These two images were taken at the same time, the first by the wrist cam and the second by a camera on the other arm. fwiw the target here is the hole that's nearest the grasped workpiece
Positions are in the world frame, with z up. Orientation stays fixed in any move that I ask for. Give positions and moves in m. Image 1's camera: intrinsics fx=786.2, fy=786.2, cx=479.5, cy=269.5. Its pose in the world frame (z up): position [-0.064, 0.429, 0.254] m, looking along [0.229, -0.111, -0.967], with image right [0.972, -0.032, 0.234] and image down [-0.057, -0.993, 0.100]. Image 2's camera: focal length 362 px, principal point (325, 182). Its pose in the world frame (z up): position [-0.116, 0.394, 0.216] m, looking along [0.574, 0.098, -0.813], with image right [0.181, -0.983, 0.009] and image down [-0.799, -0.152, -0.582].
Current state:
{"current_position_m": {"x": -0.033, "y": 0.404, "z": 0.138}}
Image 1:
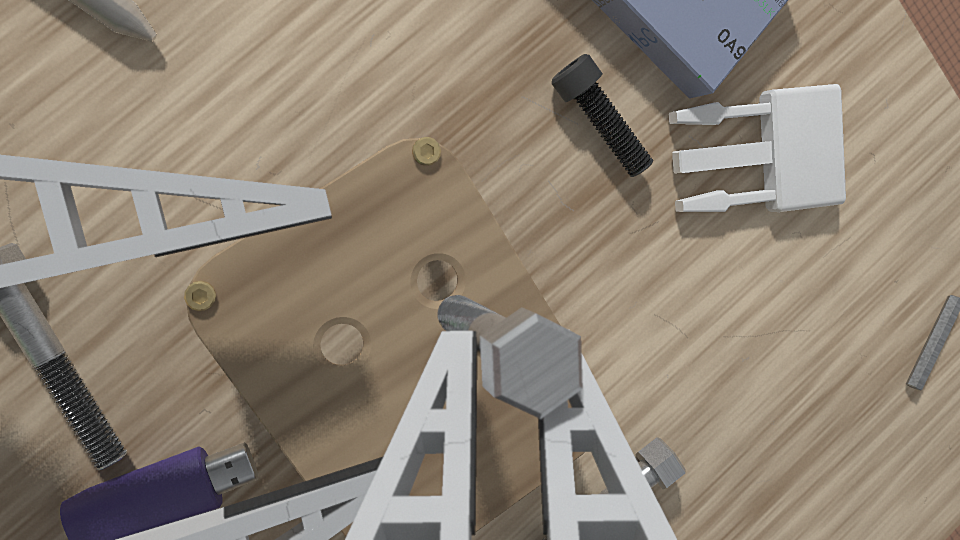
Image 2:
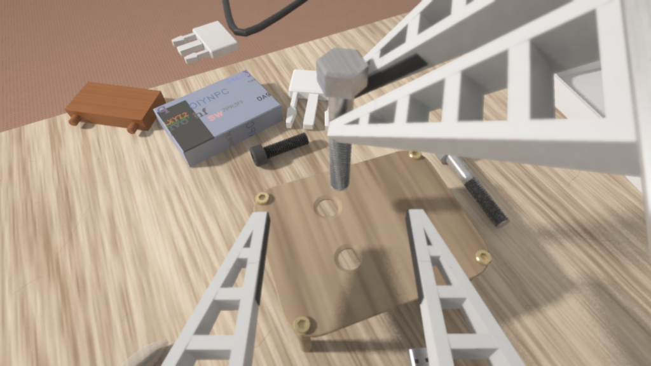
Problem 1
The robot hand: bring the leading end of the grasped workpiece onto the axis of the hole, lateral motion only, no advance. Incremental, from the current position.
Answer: {"x": 0.000, "y": 0.004, "z": 0.000}
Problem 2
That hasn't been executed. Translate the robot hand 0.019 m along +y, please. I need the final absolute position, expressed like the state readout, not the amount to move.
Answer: {"x": -0.033, "y": 0.423, "z": 0.138}
